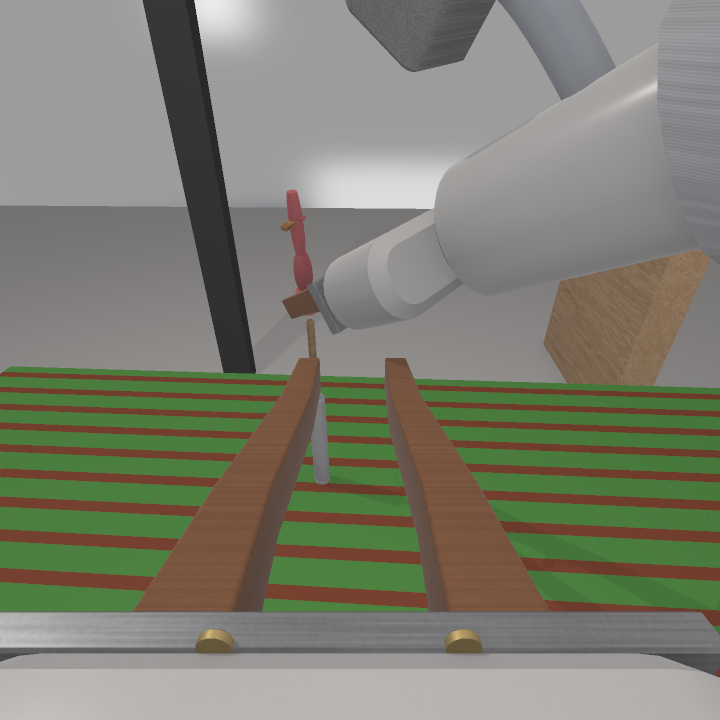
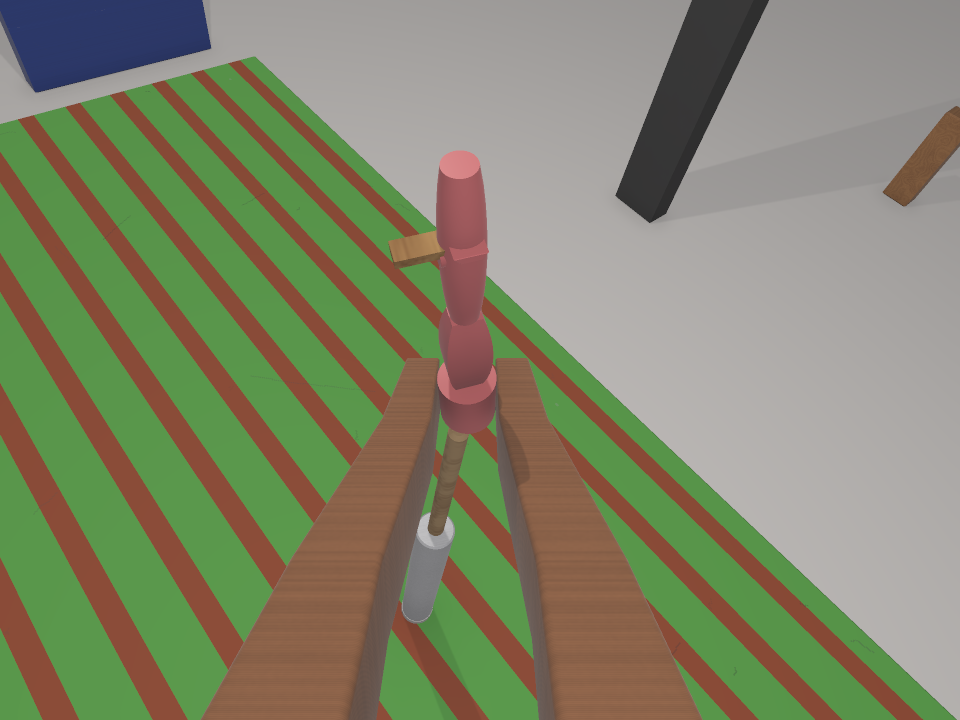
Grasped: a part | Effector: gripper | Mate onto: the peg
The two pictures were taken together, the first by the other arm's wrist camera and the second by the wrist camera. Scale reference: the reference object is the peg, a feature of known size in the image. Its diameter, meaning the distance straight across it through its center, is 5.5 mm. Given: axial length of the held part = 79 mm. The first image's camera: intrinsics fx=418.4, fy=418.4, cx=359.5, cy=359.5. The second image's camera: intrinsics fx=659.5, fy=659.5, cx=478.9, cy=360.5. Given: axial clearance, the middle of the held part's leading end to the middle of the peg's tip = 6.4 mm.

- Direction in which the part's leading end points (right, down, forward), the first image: [0.04, 0.74, 0.67]
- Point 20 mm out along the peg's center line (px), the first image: (307, 292)
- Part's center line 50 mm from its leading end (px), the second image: (463, 287)
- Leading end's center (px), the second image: (467, 409)
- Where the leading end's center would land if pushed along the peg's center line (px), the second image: (464, 422)
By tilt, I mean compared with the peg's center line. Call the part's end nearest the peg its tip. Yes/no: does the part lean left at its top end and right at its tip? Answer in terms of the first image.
yes
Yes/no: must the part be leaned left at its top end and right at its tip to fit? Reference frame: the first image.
no
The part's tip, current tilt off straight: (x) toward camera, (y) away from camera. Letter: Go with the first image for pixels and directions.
y
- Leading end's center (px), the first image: (308, 309)
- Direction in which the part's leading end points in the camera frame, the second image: [0.00, 0.51, 0.86]
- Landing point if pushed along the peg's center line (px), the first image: (309, 318)
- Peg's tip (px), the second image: (459, 430)
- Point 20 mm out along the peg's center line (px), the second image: (469, 386)
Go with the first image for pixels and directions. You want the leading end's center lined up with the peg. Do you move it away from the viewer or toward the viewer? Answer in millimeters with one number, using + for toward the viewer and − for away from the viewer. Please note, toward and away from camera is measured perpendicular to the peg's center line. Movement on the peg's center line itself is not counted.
2.8
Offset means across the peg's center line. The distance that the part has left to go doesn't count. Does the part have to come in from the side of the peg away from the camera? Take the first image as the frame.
Yes
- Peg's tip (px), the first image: (310, 320)
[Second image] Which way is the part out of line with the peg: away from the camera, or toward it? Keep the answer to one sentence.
It is out of line away from the camera.
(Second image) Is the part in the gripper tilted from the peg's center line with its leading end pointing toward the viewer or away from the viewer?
Away
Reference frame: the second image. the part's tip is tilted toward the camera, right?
no
